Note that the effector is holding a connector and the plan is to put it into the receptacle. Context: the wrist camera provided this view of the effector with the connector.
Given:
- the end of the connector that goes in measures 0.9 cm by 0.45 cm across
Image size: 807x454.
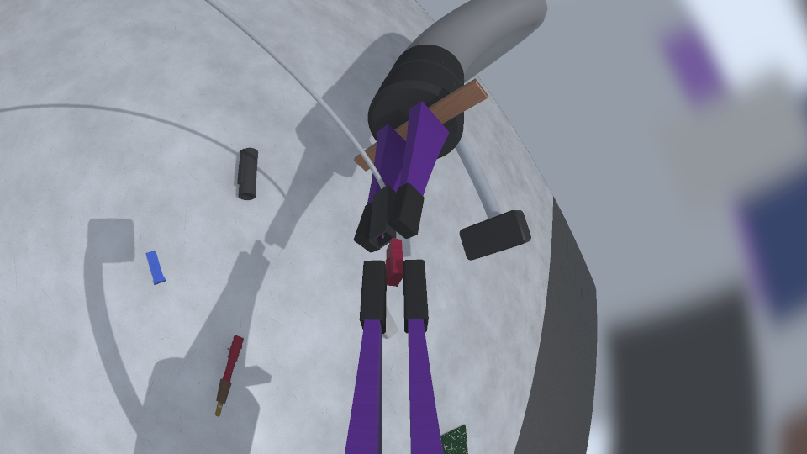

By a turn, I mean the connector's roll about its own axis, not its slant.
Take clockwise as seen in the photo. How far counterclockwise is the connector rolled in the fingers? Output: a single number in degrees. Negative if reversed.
-18

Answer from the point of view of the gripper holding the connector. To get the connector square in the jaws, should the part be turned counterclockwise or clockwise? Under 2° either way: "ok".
counterclockwise

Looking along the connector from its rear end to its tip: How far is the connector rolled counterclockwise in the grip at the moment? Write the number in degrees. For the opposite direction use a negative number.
-18

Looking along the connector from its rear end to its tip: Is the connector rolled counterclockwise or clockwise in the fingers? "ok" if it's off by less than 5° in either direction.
clockwise
